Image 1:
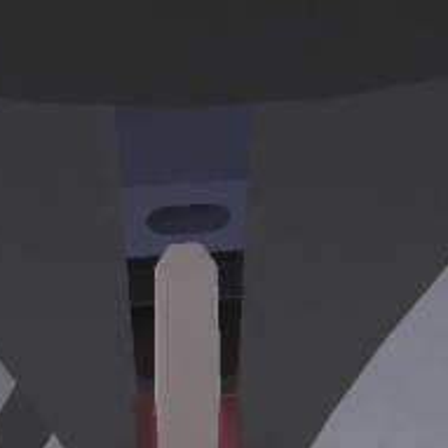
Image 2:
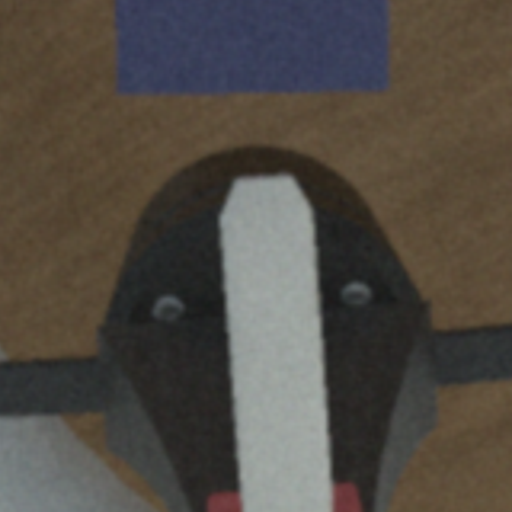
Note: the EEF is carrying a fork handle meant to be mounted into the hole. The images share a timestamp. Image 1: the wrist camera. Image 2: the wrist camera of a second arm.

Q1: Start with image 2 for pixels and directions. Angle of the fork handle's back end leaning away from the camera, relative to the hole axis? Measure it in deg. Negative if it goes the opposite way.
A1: +1
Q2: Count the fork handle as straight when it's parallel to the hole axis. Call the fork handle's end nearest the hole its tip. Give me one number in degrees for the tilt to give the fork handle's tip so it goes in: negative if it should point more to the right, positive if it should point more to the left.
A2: -3°
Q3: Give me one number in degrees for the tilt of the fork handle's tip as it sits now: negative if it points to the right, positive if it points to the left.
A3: +3°
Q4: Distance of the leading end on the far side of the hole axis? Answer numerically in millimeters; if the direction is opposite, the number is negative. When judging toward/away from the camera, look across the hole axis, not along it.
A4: +7
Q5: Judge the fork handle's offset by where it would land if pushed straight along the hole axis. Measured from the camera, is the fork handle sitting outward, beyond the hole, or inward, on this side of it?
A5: Outward
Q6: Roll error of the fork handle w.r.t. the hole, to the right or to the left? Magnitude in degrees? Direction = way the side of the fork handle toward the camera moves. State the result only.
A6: Right, 1 deg
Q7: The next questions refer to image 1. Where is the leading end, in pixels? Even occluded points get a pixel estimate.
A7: (185, 247)
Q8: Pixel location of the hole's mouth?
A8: (188, 219)
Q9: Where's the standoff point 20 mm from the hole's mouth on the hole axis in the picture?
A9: (196, 321)
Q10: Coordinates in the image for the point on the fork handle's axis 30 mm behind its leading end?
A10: (187, 415)
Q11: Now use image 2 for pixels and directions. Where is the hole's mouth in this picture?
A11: (253, 86)
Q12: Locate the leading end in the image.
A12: (263, 177)
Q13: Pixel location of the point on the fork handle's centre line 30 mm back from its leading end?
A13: (283, 448)
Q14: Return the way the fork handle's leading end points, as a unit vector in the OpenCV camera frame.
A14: [-0.07, -1.00, 0.02]
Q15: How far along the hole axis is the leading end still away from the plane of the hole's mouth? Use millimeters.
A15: 10 mm
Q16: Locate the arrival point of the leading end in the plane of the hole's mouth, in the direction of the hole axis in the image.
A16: (262, 81)
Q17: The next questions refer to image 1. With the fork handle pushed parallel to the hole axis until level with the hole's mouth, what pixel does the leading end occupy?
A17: (181, 195)
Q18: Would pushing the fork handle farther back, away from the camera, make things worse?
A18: No
